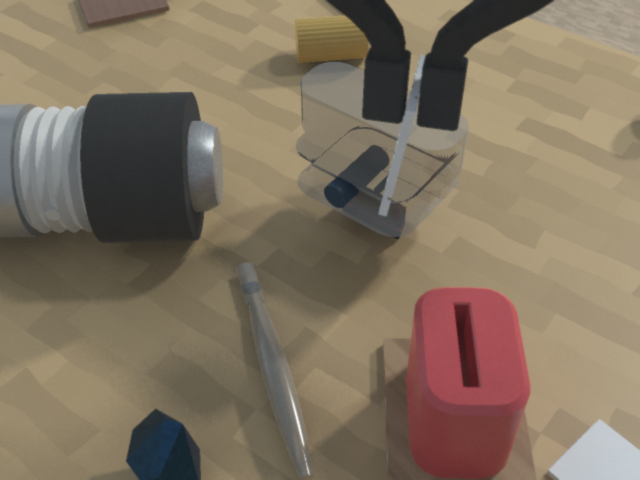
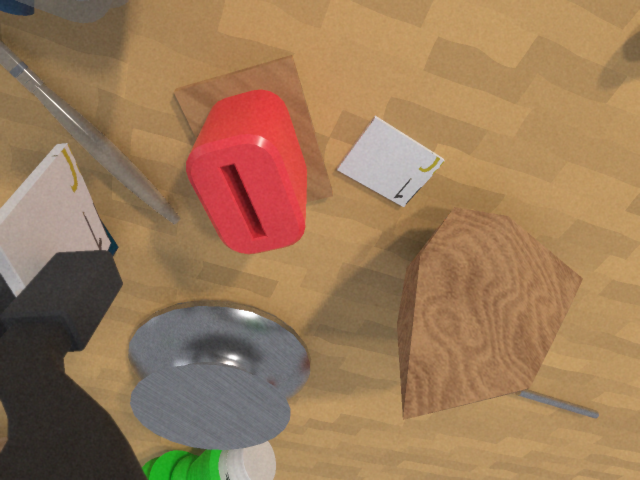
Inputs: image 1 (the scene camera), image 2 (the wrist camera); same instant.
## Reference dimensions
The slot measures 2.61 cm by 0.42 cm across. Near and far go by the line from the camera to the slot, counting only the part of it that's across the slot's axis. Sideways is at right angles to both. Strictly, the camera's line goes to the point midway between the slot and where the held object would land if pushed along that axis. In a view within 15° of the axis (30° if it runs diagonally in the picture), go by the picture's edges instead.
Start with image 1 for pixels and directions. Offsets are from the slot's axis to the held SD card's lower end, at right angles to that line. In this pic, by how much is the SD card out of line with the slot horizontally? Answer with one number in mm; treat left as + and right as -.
+24.7 mm
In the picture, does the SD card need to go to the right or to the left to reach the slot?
It needs to go to the right.
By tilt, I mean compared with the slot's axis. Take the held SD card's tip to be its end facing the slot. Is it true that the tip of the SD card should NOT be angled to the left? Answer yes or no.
yes
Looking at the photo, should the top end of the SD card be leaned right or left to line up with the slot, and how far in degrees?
Left, 8°
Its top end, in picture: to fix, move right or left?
left
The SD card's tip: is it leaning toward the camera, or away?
toward
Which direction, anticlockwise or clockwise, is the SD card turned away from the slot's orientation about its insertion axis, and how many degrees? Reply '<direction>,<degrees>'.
clockwise,12
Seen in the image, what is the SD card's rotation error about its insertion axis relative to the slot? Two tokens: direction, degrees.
clockwise 12
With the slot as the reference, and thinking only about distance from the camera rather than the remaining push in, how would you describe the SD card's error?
Further from the camera than the target
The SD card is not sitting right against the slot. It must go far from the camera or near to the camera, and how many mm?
Near to the camera, by 24.5 mm.
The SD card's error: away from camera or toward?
Away from the camera.
